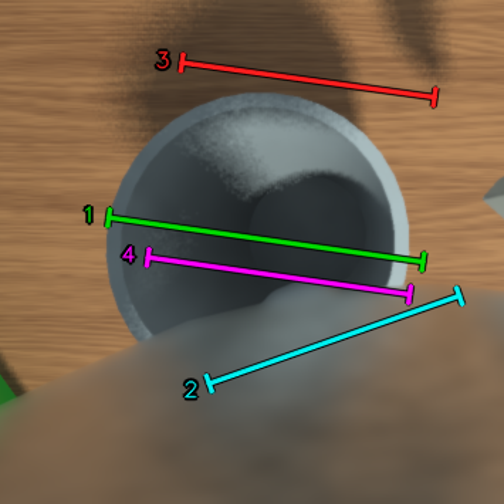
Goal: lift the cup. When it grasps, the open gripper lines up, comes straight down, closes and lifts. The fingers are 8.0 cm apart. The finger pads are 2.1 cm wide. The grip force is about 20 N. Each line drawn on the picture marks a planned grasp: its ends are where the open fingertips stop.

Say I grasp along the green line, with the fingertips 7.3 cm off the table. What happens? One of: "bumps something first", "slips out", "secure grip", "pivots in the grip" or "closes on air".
secure grip
